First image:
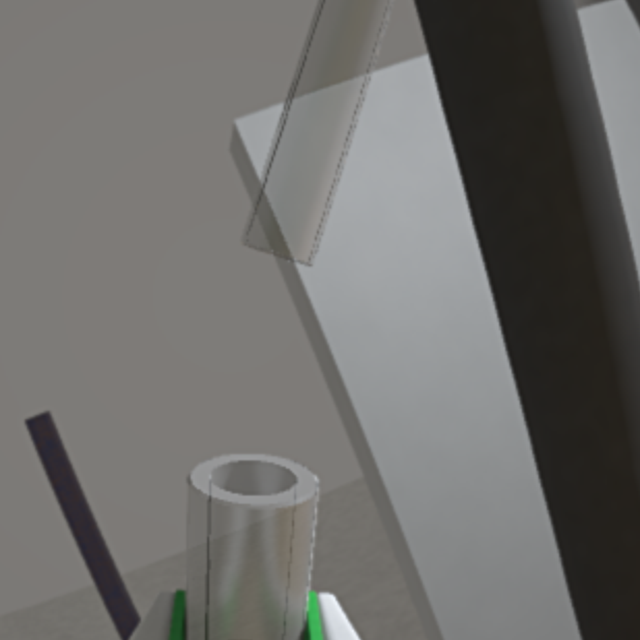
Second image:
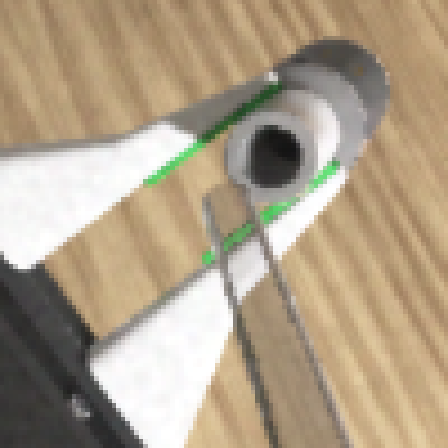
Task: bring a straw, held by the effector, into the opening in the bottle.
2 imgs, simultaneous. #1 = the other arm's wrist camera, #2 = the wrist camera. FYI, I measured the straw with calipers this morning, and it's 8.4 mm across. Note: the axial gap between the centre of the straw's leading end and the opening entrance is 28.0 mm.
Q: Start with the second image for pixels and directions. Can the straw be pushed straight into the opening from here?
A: Not yet. Swing the straw's rear end 15.9° left and 7.8° toward the top of the picture, pivoting on its leading end. Move the straw 0.2 cm right and 0.3 cm toward the top of the picture. Then guide it straight in.
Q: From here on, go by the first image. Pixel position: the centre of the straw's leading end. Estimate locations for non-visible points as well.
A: x=276, y=254
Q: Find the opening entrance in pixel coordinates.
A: x=253, y=477
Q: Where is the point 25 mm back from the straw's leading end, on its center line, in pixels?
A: x=341, y=46
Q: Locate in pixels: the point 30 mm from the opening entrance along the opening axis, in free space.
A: x=264, y=232
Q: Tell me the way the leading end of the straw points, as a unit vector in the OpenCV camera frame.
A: [-0.31, 0.95, 0.02]
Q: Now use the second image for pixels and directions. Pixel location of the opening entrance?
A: x=270, y=157
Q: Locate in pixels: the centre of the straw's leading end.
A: x=227, y=206
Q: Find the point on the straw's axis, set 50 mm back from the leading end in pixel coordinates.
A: x=272, y=334
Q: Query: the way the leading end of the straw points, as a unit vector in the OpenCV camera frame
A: [-0.24, -0.37, 0.90]
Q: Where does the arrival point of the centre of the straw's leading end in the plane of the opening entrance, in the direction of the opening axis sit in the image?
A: x=257, y=176
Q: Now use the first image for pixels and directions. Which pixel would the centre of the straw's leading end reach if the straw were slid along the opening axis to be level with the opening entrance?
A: x=264, y=490
